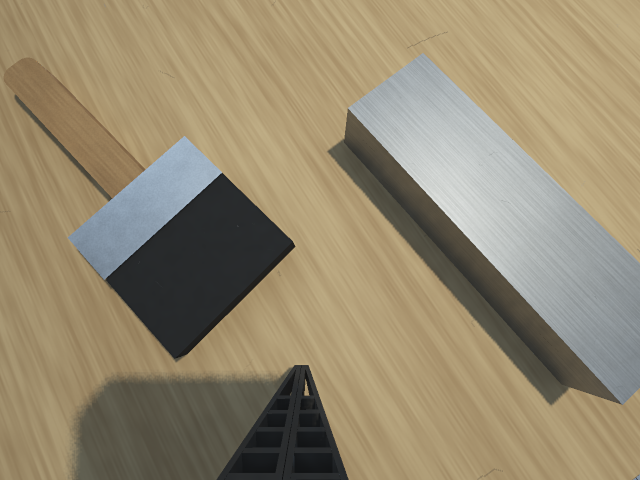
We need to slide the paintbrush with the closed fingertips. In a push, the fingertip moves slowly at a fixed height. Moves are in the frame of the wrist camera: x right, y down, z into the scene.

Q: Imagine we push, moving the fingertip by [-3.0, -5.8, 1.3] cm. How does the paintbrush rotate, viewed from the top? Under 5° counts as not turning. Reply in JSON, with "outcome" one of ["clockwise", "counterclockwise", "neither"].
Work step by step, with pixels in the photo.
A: The push goes from [301, 369] to [235, 228].
In the photo, it goes mostly up.
The center of mass is at [149, 204].
The push's line passes right of the center of mass.
Pushing up, right of the center of mass, turns it counterclockwise.
Answer: {"outcome": "counterclockwise"}
